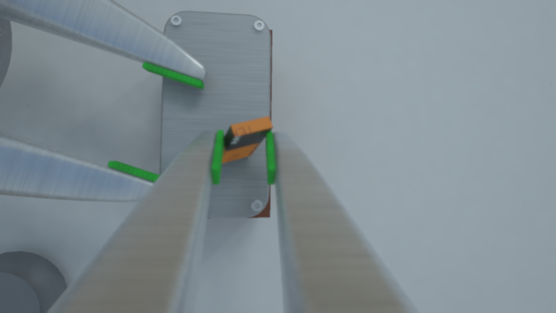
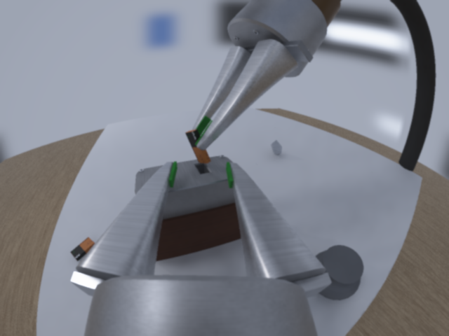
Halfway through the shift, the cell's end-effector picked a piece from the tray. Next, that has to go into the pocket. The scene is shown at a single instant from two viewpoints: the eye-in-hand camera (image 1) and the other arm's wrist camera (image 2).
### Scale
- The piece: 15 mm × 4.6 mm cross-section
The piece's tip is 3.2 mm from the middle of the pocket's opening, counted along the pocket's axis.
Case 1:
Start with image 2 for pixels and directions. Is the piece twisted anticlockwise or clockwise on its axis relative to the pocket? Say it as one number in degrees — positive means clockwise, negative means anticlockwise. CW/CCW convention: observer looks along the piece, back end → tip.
-19

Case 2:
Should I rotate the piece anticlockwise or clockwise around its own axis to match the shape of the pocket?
Clockwise

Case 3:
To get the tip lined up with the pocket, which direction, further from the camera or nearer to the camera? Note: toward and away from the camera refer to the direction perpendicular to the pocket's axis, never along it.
Nearer

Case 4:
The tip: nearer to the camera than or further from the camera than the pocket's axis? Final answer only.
Further

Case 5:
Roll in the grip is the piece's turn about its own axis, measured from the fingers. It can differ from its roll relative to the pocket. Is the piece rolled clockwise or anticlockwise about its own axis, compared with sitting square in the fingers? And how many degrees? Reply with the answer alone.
21° anticlockwise

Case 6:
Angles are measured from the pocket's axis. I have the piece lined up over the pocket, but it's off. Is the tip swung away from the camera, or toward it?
Toward the camera.

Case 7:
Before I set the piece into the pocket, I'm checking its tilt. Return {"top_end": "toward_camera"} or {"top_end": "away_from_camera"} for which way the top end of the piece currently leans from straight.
{"top_end": "away_from_camera"}

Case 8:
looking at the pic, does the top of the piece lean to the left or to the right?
left

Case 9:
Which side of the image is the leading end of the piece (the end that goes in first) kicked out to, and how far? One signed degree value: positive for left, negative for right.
-20°

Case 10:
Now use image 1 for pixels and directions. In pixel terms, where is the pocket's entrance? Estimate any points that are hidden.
(223, 147)

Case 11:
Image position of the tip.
(233, 155)

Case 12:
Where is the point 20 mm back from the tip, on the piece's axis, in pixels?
(244, 137)

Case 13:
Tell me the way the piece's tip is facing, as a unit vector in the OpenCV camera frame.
[-0.33, 0.35, 0.88]

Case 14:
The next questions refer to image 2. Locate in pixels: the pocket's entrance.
(202, 167)

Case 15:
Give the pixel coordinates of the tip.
(204, 162)

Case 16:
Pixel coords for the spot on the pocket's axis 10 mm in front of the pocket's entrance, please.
(201, 157)

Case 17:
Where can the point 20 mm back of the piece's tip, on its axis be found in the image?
(195, 142)

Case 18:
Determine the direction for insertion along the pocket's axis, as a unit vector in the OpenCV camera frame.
[0.01, 0.88, 0.47]

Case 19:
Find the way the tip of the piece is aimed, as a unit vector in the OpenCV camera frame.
[0.36, 0.86, 0.36]

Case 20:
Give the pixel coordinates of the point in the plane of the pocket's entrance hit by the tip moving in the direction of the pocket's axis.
(204, 165)

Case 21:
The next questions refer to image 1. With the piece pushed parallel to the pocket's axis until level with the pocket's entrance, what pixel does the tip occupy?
(233, 155)

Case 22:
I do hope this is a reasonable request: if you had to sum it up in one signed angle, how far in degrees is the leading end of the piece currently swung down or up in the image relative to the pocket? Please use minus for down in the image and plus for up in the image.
-17°
